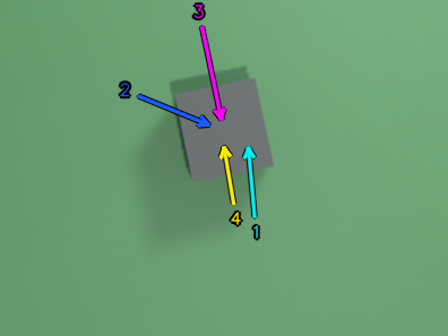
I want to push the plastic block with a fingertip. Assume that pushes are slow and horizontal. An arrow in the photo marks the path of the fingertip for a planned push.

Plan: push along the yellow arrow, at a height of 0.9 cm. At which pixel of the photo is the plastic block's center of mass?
(223, 131)

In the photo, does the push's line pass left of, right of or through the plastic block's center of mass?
Through it

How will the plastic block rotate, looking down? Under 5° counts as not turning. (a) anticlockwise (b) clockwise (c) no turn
c
